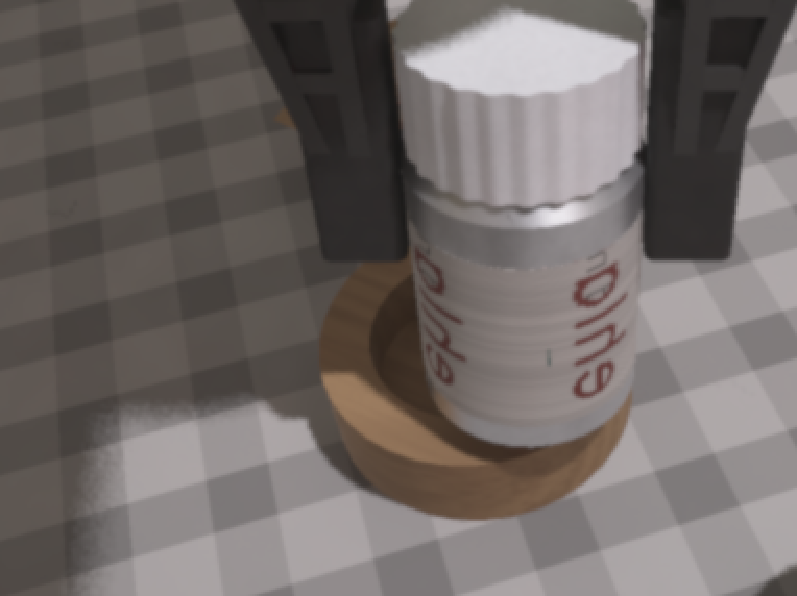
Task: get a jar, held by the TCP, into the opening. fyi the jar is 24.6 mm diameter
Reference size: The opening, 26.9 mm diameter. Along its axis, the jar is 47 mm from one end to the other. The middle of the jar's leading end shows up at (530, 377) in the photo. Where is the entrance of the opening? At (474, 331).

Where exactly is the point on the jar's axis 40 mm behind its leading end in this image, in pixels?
(521, 93)
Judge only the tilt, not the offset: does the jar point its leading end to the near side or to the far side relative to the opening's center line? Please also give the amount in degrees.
near side, 6°
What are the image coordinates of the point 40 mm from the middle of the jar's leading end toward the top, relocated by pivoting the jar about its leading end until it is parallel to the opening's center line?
(503, 124)
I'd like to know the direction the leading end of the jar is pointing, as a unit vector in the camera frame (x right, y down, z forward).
[0.02, 0.73, 0.68]
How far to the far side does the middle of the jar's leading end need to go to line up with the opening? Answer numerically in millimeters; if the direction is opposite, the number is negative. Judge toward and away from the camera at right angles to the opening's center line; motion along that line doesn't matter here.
10
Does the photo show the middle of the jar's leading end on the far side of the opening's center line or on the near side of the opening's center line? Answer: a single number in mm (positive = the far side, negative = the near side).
-10
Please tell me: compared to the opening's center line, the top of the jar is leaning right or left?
right
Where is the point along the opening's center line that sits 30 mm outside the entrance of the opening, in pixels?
(446, 155)
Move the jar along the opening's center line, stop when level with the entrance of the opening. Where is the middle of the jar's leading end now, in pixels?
(531, 385)
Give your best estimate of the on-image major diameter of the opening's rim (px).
212 px
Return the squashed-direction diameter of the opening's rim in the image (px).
164 px
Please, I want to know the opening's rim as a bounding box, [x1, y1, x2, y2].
[369, 253, 580, 419]
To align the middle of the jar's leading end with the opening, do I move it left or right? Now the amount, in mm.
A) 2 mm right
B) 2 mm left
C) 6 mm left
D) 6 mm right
C
